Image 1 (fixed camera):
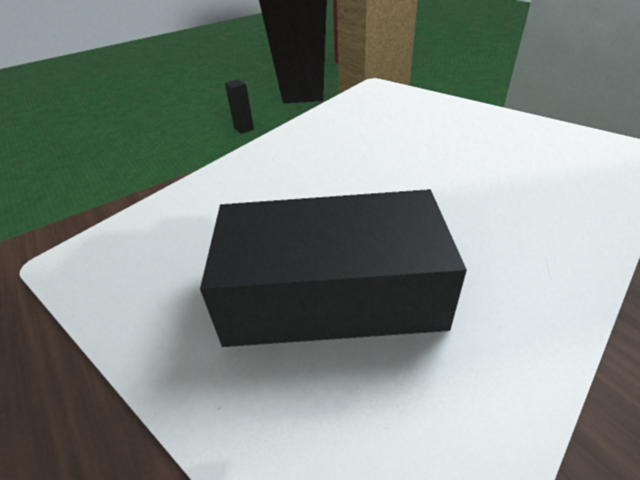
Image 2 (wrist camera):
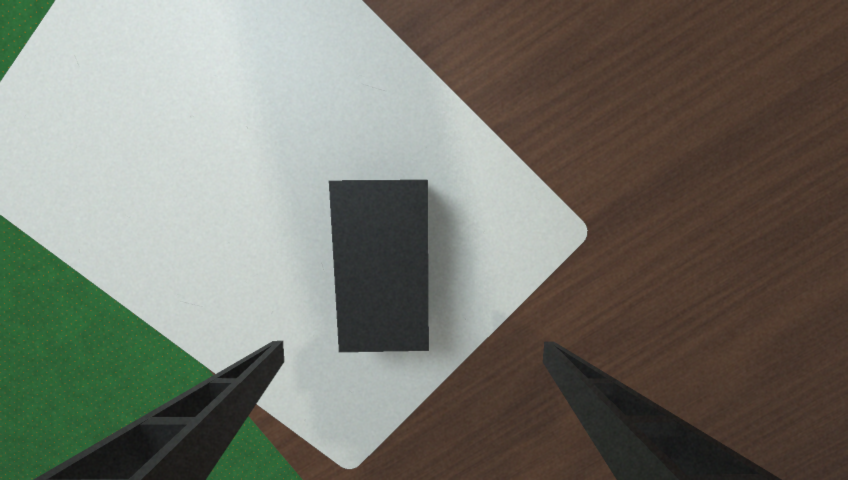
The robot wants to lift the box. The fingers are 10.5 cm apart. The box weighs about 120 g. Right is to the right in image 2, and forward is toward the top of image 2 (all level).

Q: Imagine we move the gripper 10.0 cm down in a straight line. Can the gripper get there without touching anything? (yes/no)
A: yes
